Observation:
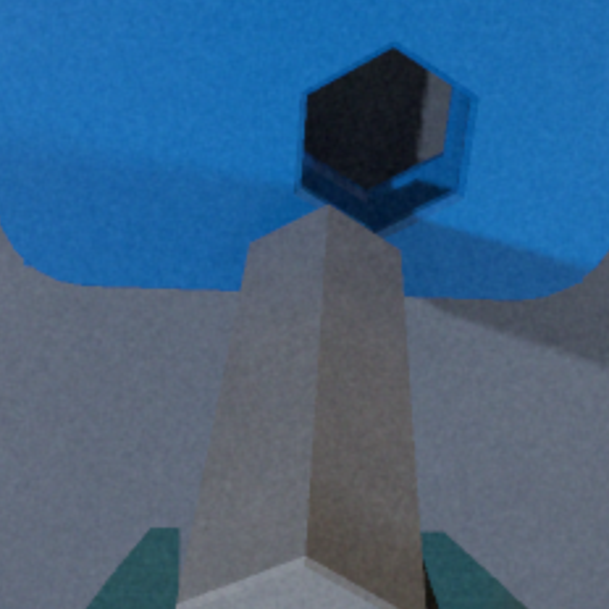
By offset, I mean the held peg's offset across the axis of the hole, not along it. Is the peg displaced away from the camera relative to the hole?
Yes
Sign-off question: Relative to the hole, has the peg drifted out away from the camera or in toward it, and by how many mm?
Out away from the camera, 18.1 mm
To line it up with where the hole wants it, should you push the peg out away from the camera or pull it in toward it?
Pull in
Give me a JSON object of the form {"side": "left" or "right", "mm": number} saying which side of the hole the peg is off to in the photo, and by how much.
{"side": "left", "mm": 12.0}
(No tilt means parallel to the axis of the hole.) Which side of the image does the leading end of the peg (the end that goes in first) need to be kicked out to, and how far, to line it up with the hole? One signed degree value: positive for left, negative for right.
3°
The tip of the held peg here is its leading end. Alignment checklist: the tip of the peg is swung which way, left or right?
right
